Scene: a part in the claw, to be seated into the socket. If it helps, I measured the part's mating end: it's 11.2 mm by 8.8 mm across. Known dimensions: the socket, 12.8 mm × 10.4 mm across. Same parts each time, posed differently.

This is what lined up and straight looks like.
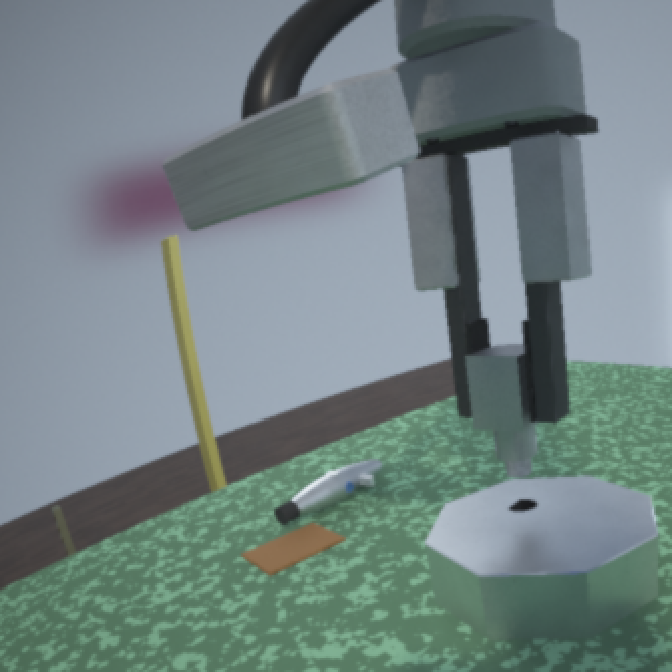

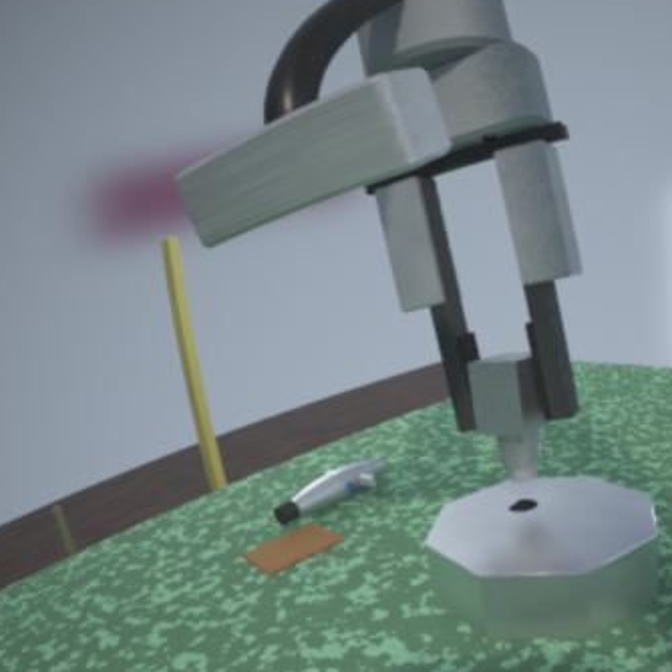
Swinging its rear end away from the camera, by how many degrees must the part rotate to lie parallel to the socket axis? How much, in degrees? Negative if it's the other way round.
-4
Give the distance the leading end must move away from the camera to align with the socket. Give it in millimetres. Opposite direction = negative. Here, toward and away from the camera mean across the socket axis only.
-1.8
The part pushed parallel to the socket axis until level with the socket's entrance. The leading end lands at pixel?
[526, 503]

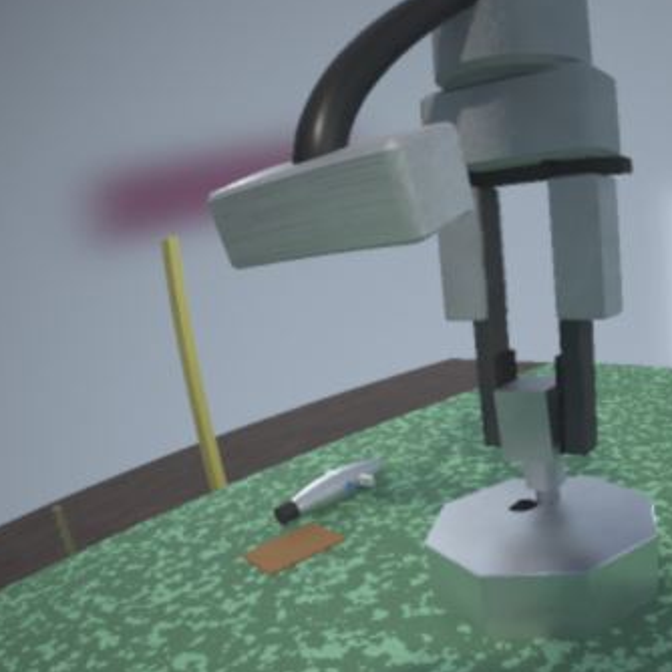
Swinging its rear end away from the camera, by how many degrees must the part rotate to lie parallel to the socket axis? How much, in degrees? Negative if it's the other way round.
0
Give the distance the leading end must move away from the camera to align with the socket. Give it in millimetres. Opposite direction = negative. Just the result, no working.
-2.2
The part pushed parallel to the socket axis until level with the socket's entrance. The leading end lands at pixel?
[548, 500]

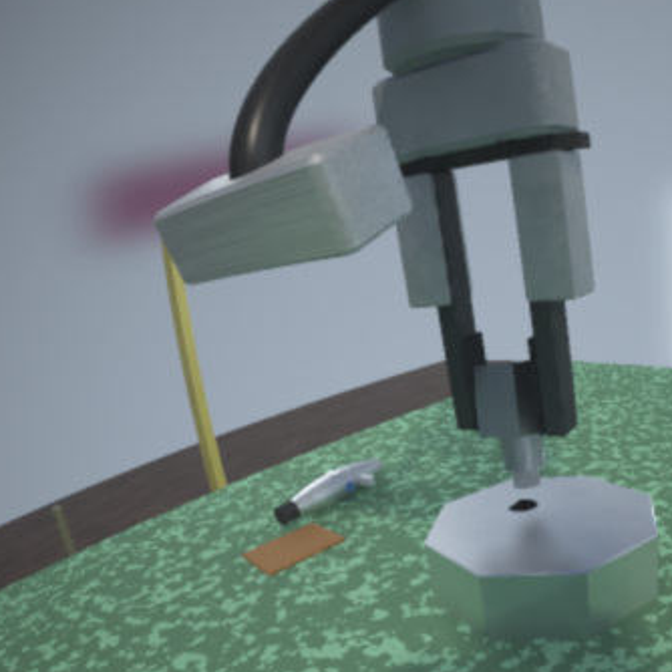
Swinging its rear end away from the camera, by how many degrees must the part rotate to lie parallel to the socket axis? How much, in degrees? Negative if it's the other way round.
-12
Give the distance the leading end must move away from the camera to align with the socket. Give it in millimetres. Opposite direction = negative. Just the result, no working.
2.1
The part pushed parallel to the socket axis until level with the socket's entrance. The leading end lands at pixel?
[528, 506]

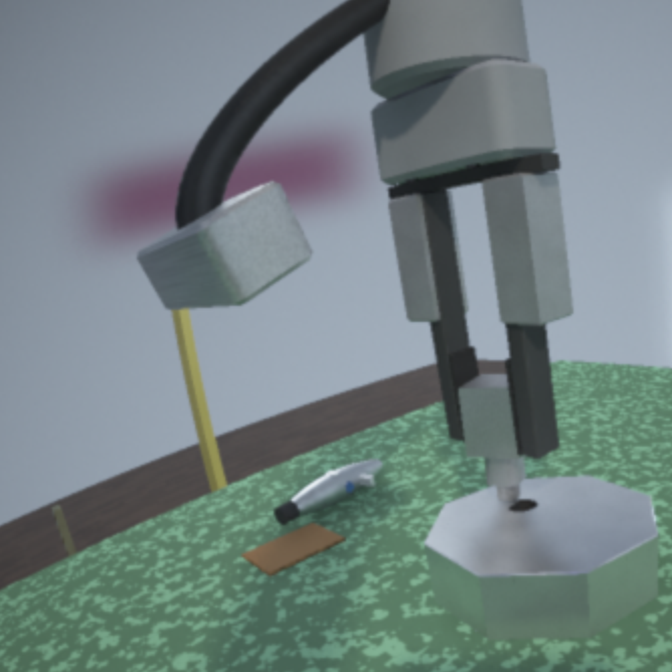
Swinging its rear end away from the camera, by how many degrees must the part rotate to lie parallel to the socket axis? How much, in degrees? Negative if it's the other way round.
0
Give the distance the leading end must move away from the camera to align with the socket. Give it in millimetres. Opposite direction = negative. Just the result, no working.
-7.3
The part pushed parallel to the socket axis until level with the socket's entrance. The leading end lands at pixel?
[508, 500]

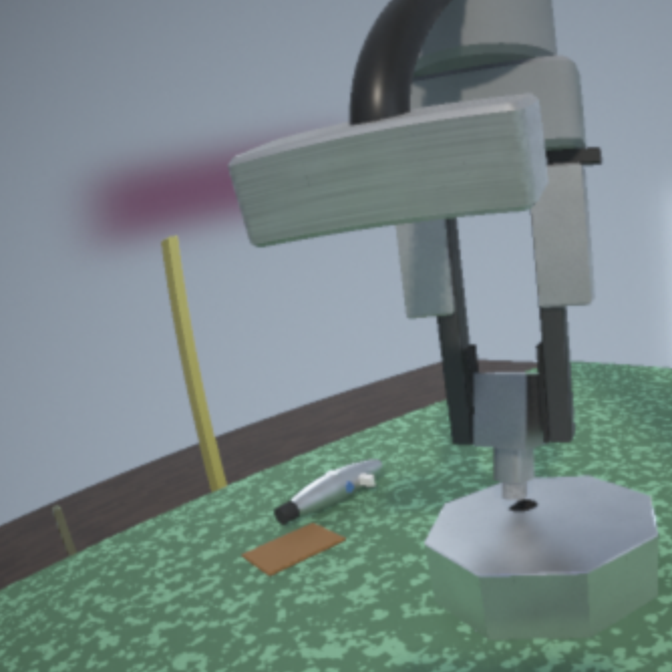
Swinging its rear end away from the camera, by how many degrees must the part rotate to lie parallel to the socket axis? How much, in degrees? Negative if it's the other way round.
-10
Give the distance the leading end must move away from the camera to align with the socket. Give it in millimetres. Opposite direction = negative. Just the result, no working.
2.9
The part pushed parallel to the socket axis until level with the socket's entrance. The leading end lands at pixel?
[514, 508]

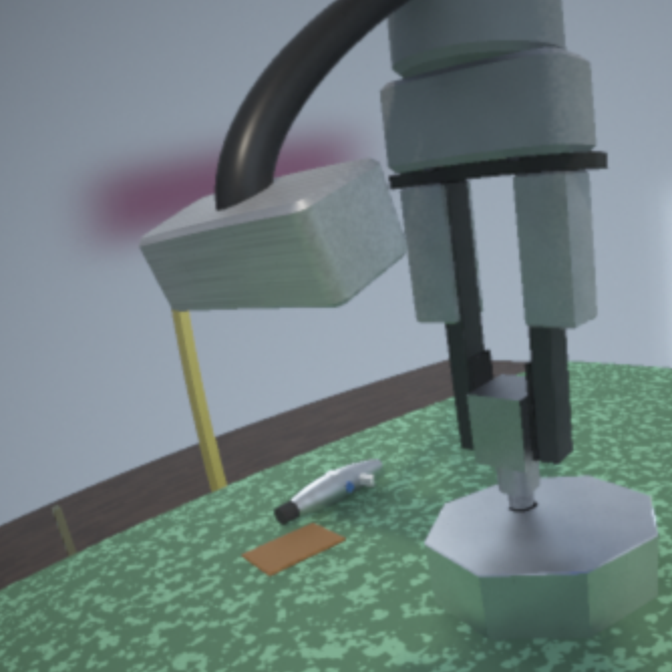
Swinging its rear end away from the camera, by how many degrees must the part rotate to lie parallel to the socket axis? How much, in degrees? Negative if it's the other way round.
6
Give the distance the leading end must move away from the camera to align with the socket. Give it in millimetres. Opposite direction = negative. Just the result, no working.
2.3
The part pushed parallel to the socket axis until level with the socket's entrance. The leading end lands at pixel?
[521, 507]

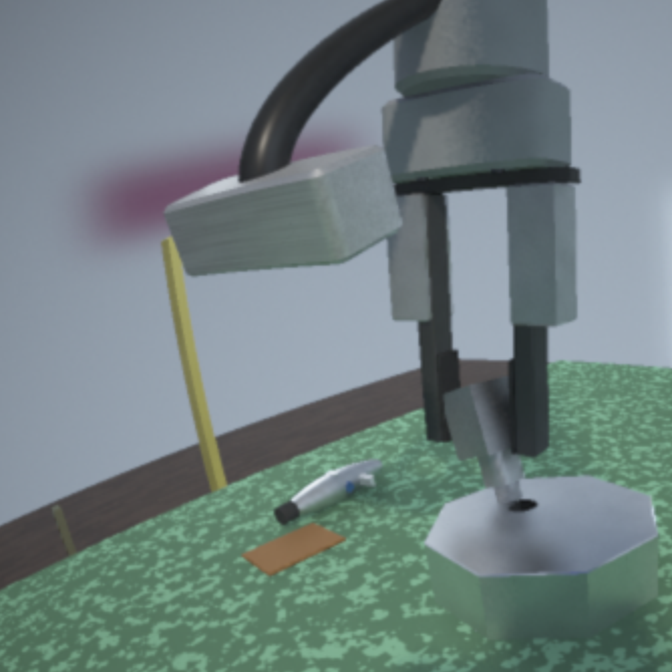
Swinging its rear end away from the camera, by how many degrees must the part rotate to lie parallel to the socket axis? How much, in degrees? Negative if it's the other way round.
-14
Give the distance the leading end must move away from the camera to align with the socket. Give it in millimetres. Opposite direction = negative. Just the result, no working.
-4.3
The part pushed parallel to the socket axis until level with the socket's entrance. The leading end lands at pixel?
[510, 502]
